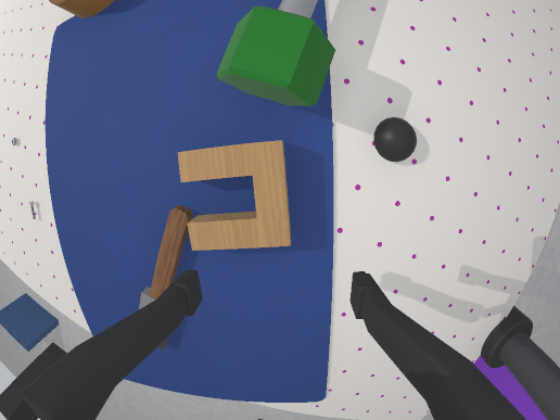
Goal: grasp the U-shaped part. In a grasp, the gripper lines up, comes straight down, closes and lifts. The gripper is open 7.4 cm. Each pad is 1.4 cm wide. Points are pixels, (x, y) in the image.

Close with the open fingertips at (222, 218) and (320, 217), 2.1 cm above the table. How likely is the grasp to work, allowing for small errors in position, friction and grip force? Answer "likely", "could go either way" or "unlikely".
unlikely
